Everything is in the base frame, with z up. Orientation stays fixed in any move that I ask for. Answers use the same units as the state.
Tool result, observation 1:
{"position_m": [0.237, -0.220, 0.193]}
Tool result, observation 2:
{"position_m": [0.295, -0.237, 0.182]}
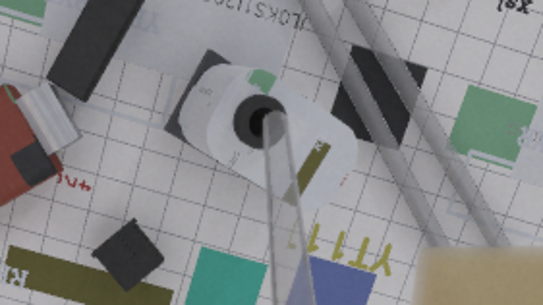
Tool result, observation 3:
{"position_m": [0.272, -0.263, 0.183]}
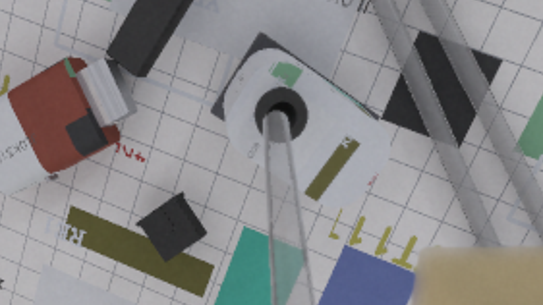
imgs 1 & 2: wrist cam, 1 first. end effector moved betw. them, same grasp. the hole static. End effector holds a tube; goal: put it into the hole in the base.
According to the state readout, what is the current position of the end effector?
[0.272, -0.263, 0.183]
